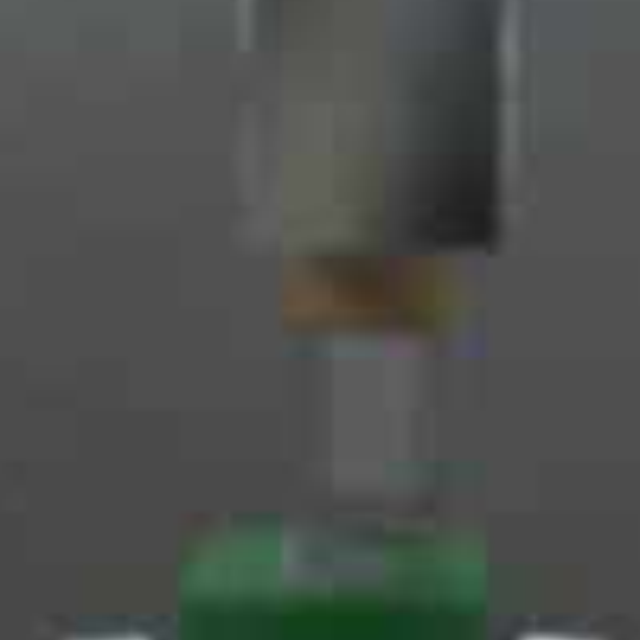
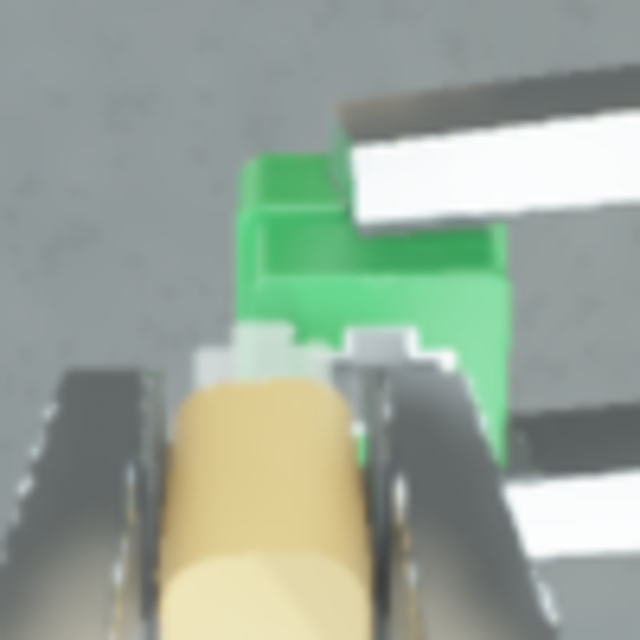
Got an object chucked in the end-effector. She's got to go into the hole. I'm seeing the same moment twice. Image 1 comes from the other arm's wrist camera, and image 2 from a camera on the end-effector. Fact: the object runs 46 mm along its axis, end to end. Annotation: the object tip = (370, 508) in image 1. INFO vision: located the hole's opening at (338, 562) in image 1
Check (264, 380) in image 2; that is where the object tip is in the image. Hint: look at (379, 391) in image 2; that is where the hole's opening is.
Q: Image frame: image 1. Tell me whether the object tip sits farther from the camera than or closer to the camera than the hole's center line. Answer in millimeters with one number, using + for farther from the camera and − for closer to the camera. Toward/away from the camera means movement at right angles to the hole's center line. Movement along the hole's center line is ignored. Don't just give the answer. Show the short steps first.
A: Image 1: tip at (370, 508), hole at (338, 562)
Image 2: tip at (264, 380), hole at (379, 391)
Let g be the gap along the axis, d the offset away from image 1's camera, and s the offset to the right in image 1
s ≈ 2.5 mm
In image 1 it looks 4.4 mm out along the axis: 0.97 g + 0.23 d = 4.4
In image 2 it looks -10.0 mm across the axis (right is positive): -0.99 d + 0.1 s = -10.0
Solving: g = 2.1 mm, d = 10.4 mm
=> 10.4

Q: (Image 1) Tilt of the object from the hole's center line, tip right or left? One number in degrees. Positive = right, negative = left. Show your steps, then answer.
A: Tip at (370, 508)
10 mm back along its center line: (372, 384)
If it were straight, that would be at (372, 384)
The difference has a component of 0.0 px right
At about 12.62 px/mm, that's 0.0 / 12.62 = 0.0 mm
Its rear end leans asin(0.0 / 10) = 0° that way
=> 0

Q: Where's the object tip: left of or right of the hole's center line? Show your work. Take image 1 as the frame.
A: Tip at (370, 508), hole at (338, 562)
Gap along the axis ≈ 2.1 mm
Pushed straight in, it lands at (370, 533)
Its miss has a component of 31.5 px right
Scale that way ≈ 12.73 px/mm
Offset = 31.5 / 12.73 = 2.5 mm
=> Right

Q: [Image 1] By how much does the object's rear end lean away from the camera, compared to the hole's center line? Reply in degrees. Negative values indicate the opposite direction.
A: 0
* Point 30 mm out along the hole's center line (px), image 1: (341, 154)
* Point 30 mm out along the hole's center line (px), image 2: (400, 540)
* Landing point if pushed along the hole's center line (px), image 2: (264, 371)
